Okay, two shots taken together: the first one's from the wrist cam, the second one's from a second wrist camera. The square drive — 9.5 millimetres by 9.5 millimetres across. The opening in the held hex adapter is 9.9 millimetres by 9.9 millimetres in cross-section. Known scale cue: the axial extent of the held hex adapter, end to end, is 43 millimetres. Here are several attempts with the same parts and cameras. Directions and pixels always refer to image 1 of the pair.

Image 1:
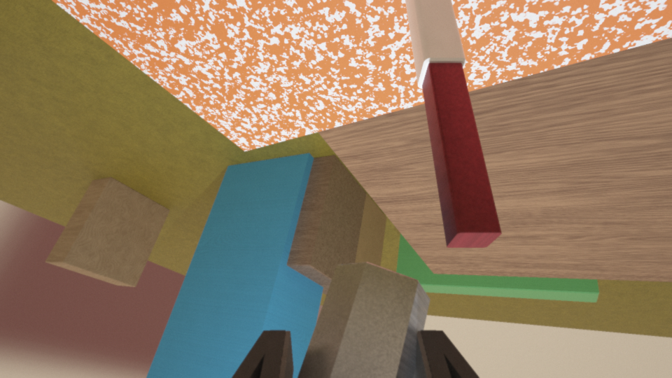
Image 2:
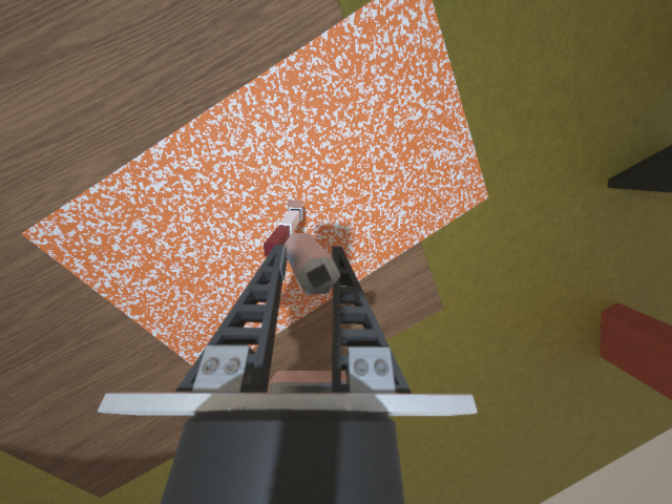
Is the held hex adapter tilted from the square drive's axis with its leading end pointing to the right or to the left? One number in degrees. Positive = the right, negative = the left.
+18
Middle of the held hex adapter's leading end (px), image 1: (383,280)
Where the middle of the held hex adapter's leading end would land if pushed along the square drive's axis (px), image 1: (381,248)
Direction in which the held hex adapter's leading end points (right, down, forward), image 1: [0.33, -0.83, 0.45]

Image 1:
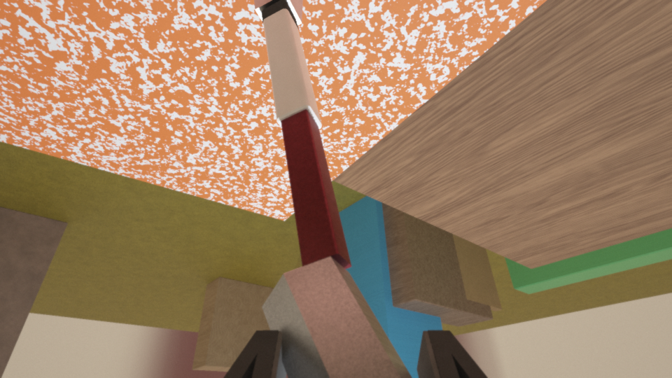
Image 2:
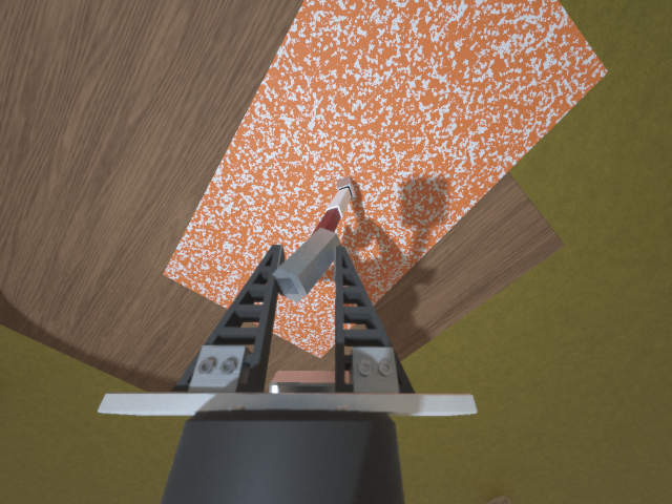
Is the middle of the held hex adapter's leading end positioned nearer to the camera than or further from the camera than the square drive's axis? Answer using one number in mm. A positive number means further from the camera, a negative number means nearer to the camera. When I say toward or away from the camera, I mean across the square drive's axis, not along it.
+0.4
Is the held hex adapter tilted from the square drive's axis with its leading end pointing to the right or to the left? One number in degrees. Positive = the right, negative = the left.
-16
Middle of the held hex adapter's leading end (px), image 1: (307,287)
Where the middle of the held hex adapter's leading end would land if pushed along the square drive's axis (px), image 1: (304,271)
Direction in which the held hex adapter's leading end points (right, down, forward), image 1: [-0.44, -0.63, 0.64]
